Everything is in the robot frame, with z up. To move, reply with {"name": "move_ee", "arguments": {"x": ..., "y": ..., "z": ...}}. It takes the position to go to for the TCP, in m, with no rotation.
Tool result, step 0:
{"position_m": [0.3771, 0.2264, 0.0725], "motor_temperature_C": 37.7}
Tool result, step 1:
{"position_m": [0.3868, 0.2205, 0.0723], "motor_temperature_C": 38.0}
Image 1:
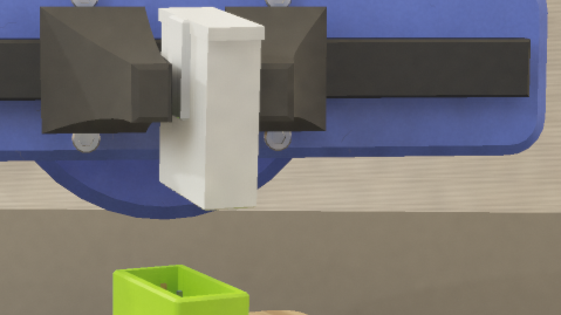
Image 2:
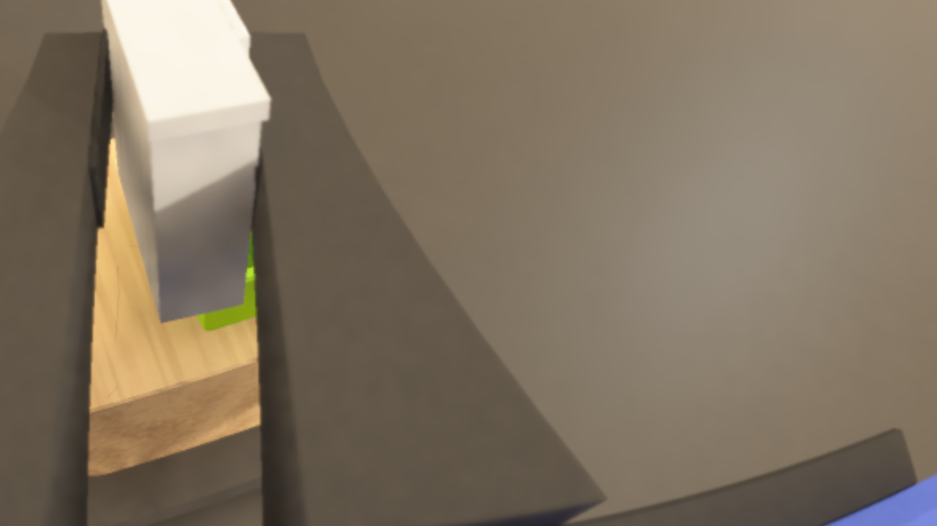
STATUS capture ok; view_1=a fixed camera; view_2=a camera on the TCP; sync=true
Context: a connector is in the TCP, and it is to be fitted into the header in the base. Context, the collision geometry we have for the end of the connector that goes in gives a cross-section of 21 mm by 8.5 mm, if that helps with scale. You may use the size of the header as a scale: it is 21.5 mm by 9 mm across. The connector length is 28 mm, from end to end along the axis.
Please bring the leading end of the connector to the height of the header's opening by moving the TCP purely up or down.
{"name": "move_ee", "arguments": {"x": 0.3868, "y": 0.2205, "z": 0.0613}}

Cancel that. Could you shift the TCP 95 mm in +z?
{"name": "move_ee", "arguments": {"x": 0.3868, "y": 0.2205, "z": 0.1673}}
